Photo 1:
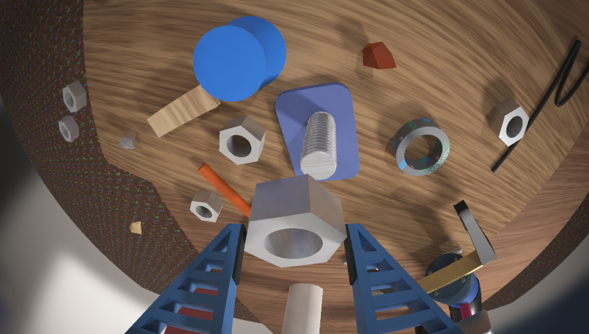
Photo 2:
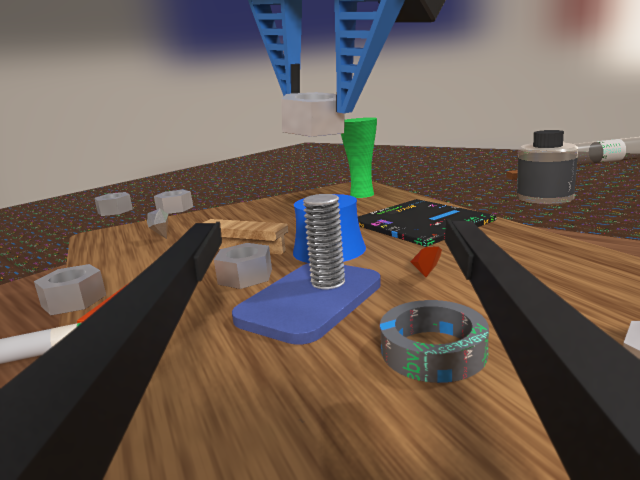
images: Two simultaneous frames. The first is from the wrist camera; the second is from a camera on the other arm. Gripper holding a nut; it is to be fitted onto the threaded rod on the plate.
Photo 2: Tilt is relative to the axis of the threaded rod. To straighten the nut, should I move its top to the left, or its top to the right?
Top to the left

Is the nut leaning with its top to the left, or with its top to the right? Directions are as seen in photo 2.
Top to the right

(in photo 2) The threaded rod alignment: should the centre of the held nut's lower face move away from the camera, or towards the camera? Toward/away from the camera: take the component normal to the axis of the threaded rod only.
Towards

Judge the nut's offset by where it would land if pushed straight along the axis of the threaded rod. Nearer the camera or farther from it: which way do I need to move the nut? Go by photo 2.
Nearer the camera.

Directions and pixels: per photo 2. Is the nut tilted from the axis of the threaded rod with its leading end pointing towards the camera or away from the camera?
Away

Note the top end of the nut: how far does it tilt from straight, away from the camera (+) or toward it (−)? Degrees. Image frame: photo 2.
-6°
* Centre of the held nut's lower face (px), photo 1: (293, 208)
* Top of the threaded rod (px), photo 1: (317, 166)
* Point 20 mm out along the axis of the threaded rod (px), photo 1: (315, 193)
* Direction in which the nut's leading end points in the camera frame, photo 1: [0.00, -0.62, 0.78]
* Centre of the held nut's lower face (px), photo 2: (314, 129)
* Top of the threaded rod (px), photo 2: (320, 197)
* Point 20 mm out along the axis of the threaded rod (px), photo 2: (317, 161)
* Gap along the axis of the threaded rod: 35.5 mm
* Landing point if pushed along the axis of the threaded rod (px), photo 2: (319, 193)
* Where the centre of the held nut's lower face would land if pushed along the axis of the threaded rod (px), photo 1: (303, 155)
